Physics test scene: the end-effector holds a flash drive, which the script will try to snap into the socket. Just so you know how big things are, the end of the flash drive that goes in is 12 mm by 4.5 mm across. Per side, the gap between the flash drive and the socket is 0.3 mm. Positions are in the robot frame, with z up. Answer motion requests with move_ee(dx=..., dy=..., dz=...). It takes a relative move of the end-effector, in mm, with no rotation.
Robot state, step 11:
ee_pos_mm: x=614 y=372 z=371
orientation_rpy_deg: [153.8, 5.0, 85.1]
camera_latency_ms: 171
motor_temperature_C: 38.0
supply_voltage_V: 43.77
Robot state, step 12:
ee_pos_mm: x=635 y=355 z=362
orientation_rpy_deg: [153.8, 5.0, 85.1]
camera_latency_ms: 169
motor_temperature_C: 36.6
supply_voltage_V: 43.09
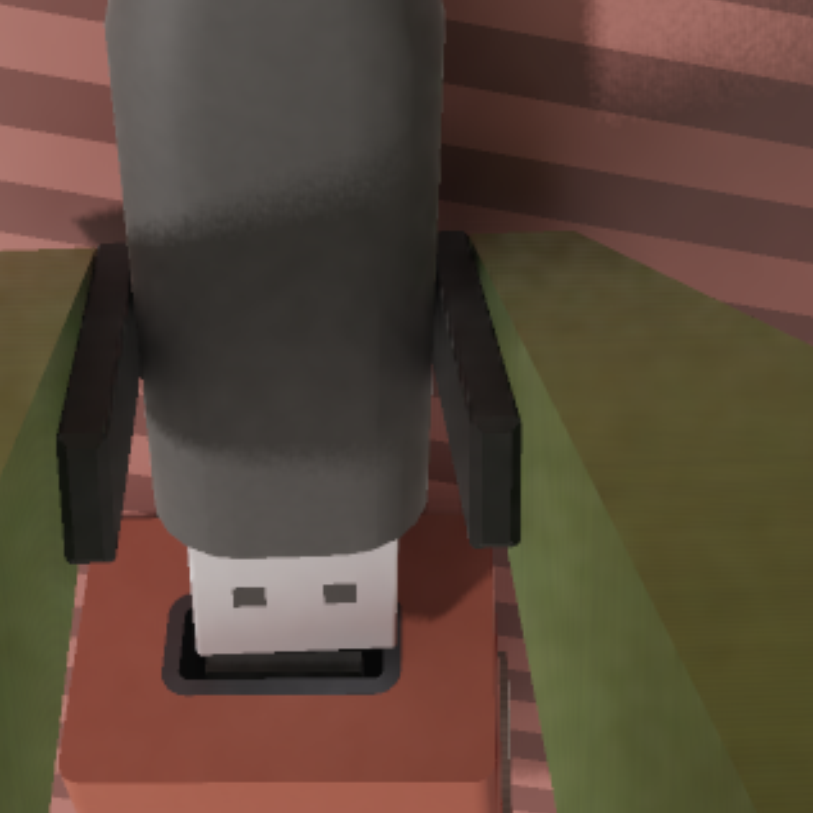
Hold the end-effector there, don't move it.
move_ee(dx=0, dy=0, dz=0)
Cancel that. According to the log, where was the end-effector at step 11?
x=614 y=372 z=371
